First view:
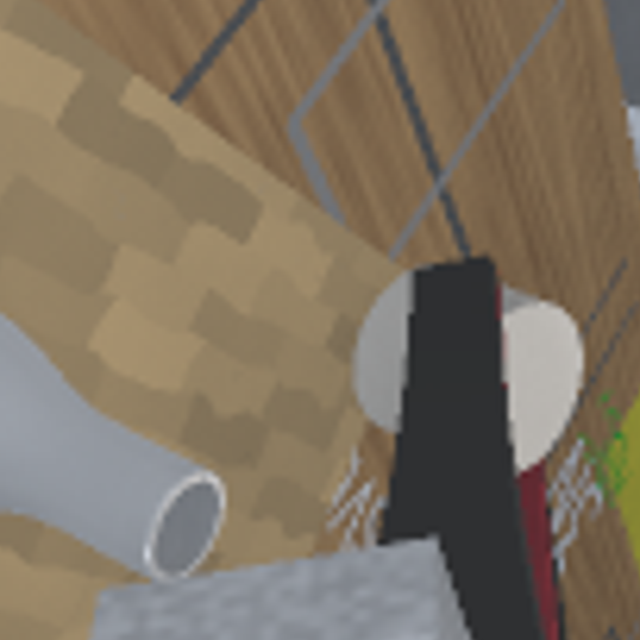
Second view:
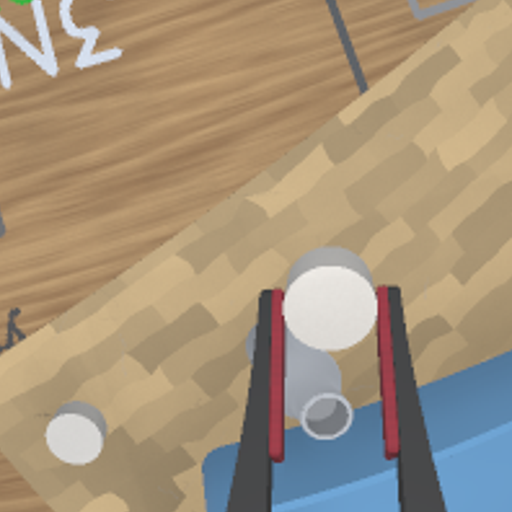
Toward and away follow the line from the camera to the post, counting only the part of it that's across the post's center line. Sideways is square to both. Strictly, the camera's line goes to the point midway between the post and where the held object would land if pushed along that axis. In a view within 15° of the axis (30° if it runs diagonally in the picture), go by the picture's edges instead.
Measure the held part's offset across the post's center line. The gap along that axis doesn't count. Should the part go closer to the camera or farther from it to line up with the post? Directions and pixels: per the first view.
Closer
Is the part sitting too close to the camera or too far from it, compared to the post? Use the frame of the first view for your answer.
Too far
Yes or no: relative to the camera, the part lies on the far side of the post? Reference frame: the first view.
Yes
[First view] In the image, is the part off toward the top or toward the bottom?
Top
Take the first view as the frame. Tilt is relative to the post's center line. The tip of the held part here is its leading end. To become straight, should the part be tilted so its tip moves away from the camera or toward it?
It should be tilted so its tip moves toward the camera.
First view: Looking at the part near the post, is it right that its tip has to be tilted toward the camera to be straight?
Yes
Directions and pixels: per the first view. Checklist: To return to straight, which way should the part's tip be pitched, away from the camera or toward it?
The tip should be pitched 16° toward the camera.
